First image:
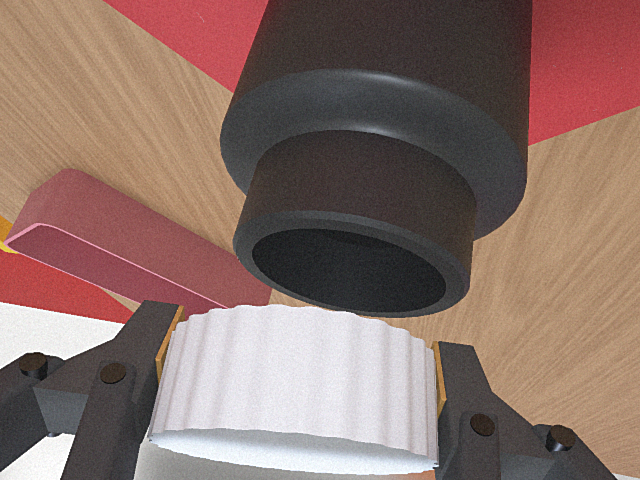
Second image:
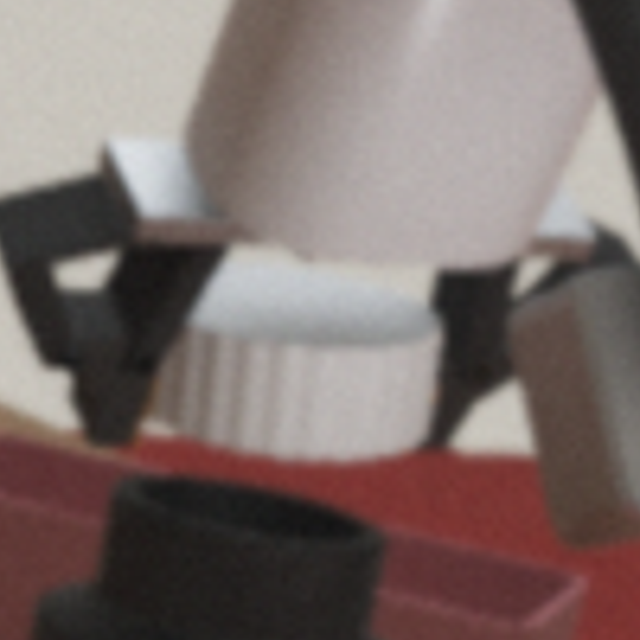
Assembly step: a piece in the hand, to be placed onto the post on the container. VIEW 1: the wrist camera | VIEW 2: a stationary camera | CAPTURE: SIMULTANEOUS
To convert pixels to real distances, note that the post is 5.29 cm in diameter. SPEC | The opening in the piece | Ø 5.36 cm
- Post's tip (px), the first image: (346, 276)
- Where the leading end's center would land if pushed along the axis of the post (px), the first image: (319, 283)
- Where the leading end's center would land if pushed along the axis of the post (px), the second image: (260, 501)
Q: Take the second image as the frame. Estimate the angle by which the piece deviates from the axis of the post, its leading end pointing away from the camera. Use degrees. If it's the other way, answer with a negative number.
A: 7.1
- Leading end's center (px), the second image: (278, 411)
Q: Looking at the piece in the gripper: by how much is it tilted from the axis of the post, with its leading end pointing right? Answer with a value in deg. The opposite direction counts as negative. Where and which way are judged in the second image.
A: 4.0
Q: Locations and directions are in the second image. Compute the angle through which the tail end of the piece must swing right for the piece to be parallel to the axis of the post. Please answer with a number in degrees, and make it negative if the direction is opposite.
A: 4.0
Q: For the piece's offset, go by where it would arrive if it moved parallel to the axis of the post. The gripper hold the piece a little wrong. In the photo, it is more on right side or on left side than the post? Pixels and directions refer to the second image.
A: Right side
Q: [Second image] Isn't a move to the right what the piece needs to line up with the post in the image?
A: No
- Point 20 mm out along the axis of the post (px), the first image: (328, 365)
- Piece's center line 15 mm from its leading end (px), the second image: (286, 333)
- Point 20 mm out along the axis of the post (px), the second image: (271, 404)
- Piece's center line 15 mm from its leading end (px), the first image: (295, 426)
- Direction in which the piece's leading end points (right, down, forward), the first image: [0.08, -0.86, 0.50]
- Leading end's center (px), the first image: (303, 355)
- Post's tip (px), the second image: (251, 508)
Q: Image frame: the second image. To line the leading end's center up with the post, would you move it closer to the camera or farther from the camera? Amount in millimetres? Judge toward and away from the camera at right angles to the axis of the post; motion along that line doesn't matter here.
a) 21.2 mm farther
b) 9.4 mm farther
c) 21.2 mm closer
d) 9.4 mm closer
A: d
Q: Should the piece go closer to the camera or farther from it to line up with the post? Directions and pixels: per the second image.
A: Closer
